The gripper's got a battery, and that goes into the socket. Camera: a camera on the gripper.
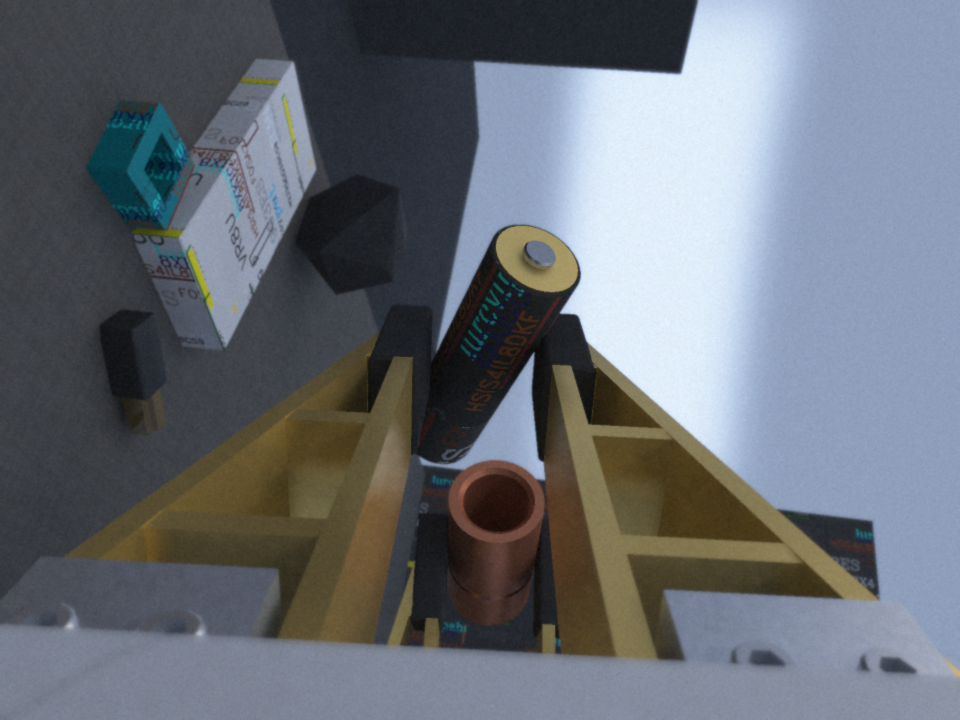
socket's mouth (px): (496, 499)
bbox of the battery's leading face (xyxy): [401, 401, 472, 465]
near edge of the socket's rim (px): (496, 529)
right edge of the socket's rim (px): (530, 500)
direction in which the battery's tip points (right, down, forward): [-0.33, 0.58, 0.74]
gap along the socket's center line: 26.5 mm
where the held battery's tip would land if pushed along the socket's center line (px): (438, 505)

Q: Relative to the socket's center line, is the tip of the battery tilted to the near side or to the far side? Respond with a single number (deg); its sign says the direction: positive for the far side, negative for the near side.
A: 4

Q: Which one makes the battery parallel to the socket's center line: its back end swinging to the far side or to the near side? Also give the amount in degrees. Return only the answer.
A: 4° to the far side

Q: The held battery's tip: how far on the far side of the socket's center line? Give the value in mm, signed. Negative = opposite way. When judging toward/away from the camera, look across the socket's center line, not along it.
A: -2.0

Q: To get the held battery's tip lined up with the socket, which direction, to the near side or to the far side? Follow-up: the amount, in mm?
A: 2.0 mm to the far side

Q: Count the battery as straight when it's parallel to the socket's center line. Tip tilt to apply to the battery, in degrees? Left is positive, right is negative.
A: -18°

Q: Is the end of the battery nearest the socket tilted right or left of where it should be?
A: left
